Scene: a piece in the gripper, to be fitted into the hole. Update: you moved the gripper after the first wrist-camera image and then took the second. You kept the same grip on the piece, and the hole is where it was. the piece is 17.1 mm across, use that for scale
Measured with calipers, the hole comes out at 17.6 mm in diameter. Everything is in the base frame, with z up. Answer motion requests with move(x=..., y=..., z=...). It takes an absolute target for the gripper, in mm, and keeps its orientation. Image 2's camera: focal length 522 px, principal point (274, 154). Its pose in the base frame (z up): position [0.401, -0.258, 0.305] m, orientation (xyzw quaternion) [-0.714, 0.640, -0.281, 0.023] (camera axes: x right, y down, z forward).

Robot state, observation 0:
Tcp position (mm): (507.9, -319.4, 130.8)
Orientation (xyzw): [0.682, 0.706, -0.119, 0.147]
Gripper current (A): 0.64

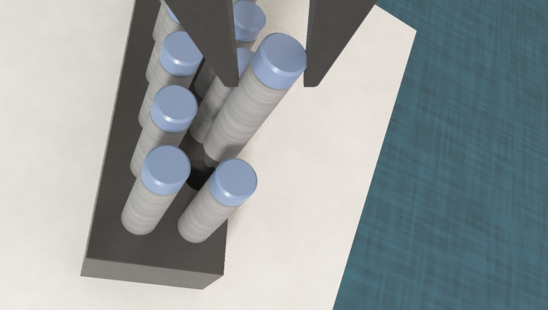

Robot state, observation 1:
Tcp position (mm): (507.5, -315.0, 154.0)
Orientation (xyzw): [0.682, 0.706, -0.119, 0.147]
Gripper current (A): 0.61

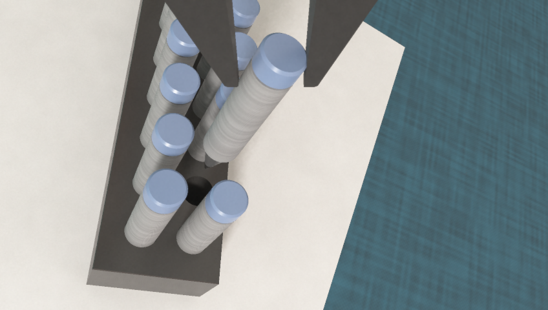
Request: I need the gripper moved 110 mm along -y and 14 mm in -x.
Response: move(x=493.5, y=-425.0, z=154.0)
